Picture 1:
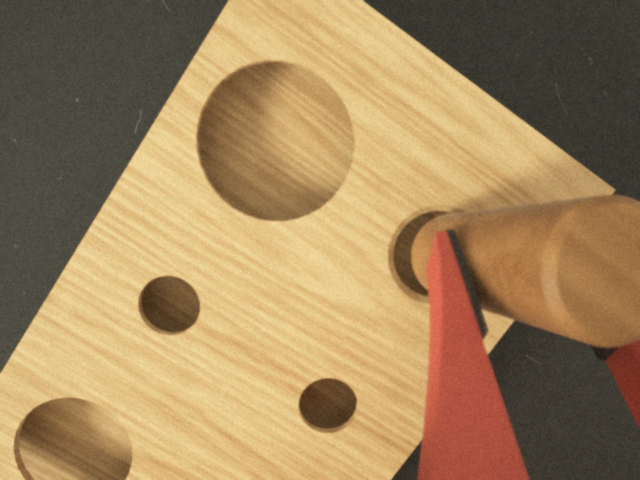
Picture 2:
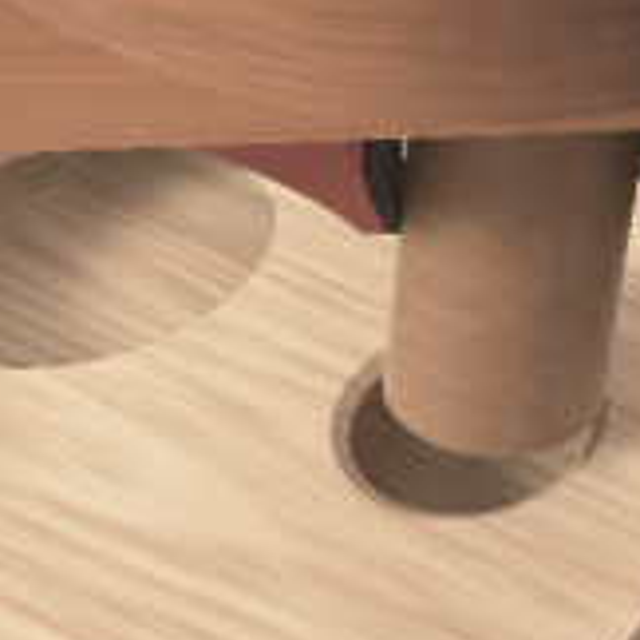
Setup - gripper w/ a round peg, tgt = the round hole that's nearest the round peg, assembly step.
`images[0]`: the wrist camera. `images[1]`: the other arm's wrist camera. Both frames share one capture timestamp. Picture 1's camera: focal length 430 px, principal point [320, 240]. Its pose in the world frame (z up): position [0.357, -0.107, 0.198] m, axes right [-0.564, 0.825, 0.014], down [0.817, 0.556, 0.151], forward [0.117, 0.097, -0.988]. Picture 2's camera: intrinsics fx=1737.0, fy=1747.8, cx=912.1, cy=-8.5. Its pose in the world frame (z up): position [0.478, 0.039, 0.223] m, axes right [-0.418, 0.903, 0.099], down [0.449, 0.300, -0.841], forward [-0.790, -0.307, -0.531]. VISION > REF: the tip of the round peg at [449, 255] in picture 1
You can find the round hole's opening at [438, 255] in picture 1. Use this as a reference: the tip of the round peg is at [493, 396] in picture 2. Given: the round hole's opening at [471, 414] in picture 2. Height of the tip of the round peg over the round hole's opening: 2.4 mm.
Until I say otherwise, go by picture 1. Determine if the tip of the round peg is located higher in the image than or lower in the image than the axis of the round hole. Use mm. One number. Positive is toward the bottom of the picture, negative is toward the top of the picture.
-0.4
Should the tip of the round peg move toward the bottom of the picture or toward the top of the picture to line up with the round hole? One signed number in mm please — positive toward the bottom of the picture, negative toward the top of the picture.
0.4
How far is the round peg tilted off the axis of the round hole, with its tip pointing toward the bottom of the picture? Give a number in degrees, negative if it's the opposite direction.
8
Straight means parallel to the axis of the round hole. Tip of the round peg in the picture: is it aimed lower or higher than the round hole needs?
lower
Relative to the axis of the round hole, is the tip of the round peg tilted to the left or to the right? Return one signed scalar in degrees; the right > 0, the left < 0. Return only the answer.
-7
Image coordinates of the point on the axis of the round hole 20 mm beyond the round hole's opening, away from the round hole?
[458, 269]
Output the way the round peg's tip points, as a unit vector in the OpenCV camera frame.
[-0.14, 0.00, 0.99]
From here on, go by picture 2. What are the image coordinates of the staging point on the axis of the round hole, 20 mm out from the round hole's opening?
[465, 290]
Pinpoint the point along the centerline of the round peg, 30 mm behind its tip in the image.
[521, 183]
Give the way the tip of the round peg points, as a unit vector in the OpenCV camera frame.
[-0.20, 0.90, 0.38]
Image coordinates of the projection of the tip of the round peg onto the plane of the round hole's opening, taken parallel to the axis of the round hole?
[494, 410]
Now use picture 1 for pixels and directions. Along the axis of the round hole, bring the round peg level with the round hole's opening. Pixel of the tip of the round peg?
[446, 254]
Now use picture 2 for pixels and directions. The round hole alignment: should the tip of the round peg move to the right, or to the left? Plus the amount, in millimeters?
left, 2.7 mm
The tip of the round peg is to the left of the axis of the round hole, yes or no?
no
